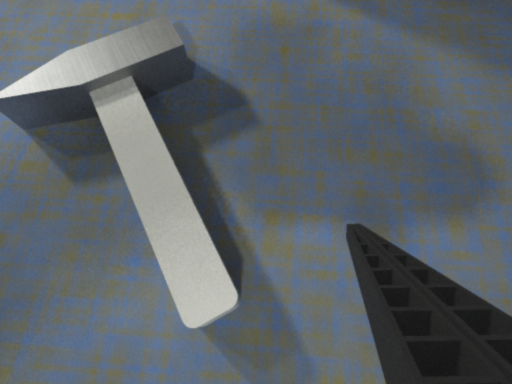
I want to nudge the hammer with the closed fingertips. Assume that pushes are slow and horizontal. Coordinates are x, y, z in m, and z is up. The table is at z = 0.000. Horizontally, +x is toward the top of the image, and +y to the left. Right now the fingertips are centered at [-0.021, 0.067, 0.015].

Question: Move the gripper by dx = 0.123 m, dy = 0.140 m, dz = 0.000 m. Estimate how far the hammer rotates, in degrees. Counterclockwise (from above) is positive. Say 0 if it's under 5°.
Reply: 32

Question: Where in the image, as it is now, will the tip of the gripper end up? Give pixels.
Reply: [116, 49]

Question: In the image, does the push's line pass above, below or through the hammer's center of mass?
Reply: Above it
